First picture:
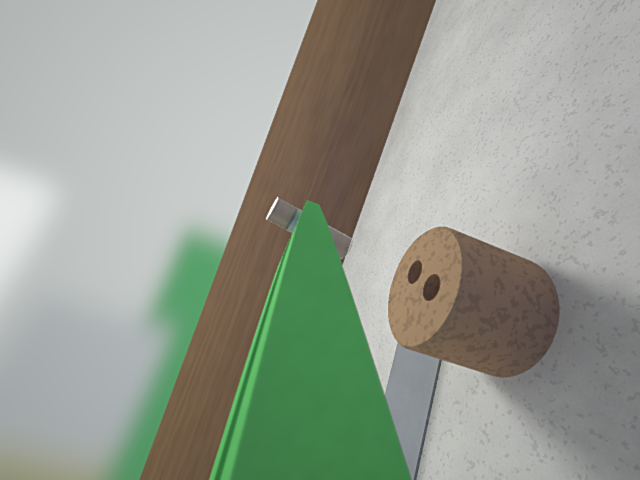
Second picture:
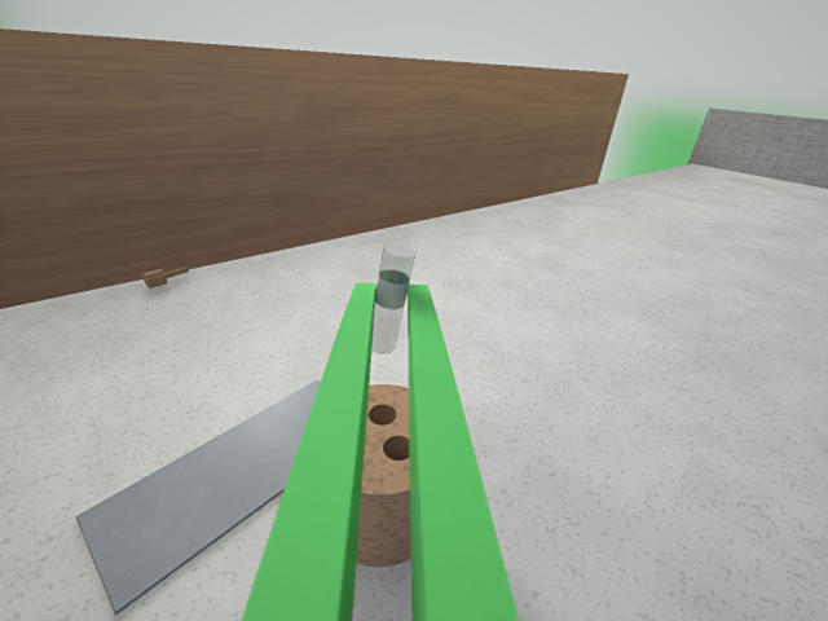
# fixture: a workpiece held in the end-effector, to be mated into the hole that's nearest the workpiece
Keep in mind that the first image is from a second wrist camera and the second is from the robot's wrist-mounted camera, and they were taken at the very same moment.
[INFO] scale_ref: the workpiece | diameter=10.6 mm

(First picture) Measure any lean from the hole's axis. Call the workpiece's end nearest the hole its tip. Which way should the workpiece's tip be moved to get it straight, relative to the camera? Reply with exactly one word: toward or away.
toward
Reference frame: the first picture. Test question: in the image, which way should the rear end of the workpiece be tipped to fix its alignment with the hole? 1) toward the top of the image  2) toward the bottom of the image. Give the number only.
2
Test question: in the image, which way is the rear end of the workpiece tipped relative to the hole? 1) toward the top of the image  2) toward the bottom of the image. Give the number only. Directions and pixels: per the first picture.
1
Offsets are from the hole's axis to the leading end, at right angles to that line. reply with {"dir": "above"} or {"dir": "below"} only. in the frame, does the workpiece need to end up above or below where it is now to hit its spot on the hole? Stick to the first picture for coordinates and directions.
{"dir": "above"}
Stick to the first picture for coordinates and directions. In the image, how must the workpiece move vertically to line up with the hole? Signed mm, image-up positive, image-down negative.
+0.8 mm
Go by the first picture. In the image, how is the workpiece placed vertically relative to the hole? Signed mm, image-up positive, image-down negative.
-0.8 mm
